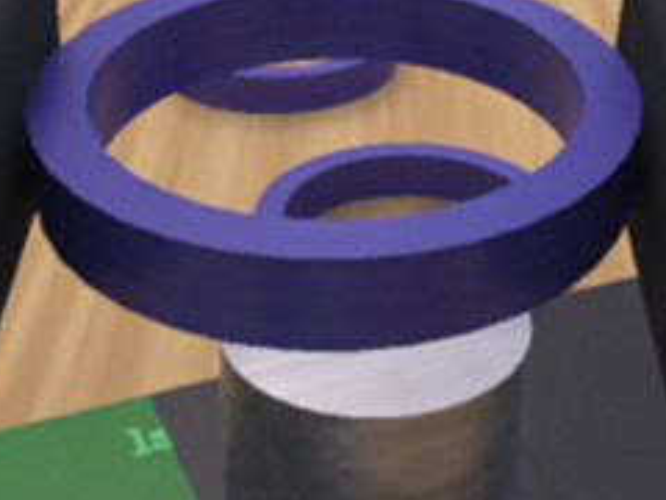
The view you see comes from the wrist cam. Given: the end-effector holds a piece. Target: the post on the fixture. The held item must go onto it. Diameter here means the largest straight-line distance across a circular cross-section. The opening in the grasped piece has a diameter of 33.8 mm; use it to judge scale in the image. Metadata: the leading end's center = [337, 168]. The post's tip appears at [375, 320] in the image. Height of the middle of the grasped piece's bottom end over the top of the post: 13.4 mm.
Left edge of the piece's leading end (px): [41, 169]
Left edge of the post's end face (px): [219, 320]
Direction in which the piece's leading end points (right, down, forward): [-0.02, 0.91, 0.42]
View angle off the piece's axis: 59°
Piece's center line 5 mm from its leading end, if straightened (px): [337, 104]
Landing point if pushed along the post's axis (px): [337, 330]
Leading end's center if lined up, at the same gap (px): [377, 159]
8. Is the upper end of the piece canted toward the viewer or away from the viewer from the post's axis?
Toward
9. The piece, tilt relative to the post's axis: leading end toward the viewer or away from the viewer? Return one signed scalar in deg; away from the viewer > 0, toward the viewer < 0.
4
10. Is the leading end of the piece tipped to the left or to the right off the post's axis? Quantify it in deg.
0°
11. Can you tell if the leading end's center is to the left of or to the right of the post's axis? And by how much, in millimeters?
2.8 mm left
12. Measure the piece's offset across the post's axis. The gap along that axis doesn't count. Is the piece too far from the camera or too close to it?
Too close to the camera, by 1.4 mm.
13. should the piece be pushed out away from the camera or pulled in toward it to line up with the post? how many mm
pushed out away from the camera, 1.4 mm
